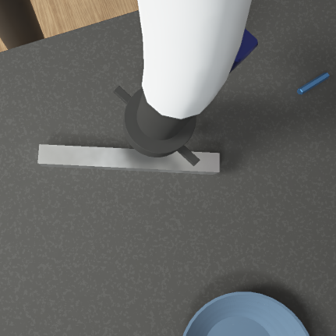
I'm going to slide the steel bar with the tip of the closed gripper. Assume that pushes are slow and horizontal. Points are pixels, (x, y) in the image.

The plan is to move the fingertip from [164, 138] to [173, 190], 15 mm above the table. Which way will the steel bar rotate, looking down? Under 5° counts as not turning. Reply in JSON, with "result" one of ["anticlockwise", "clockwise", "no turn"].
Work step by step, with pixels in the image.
In the image, it goes mostly down.
The center of mass is at [128, 159].
The push's line passes right of the center of mass.
Pushing down, right of the center of mass, turns it clockwise.
Answer: {"result": "clockwise"}
